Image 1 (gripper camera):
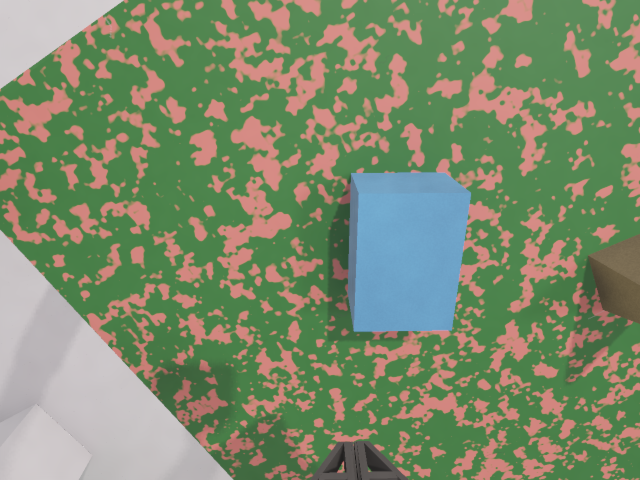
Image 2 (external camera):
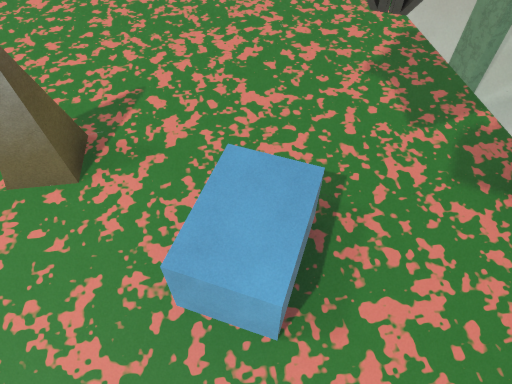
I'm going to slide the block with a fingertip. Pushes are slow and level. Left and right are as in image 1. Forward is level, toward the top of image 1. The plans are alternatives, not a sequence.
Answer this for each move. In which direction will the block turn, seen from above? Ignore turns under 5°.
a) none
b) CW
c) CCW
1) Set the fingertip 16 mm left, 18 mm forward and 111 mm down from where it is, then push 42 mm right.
a
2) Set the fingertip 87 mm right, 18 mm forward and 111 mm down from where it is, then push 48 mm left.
a
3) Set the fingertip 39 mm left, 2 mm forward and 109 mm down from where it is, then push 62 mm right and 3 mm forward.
c
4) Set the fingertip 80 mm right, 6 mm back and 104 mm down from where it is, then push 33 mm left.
b
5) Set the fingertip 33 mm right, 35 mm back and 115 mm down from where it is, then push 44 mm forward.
a
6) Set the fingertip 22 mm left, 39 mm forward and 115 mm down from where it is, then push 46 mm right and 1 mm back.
b
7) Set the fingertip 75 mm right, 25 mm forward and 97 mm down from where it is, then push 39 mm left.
c
